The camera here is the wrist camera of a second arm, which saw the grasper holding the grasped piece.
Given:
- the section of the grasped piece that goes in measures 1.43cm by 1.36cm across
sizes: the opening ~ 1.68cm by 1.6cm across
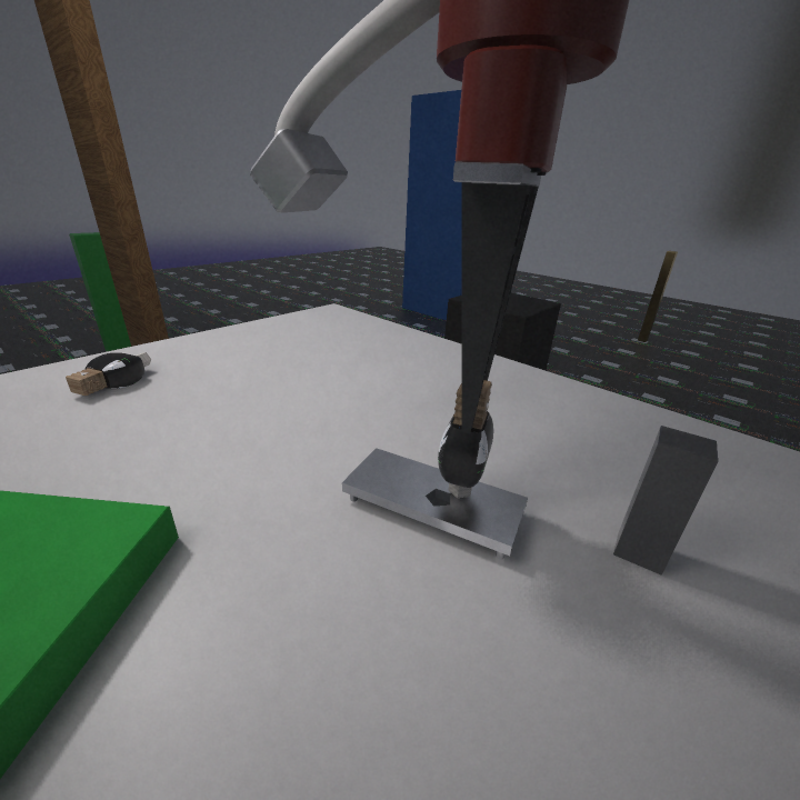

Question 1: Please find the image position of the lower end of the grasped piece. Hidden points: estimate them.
[460, 491]
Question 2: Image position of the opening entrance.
[439, 497]
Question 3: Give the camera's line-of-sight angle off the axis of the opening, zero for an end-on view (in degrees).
49.2°
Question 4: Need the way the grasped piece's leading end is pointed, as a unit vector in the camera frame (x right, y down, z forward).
[-0.04, 0.88, 0.47]
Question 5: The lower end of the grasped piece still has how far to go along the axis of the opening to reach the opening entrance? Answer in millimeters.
1 mm
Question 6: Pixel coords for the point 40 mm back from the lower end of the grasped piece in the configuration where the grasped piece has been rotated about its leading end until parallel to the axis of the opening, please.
[467, 438]
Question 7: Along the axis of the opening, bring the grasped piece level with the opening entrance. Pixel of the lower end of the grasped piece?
[459, 492]
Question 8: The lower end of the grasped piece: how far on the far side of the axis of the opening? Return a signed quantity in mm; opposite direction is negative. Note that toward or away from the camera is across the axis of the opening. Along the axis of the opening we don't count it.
8
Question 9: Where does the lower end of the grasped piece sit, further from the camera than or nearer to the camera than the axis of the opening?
Further
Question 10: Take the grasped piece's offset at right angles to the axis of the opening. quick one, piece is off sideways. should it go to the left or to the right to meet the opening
to the left
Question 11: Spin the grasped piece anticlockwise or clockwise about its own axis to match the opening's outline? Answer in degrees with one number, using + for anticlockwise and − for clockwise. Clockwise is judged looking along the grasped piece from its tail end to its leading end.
-6.1
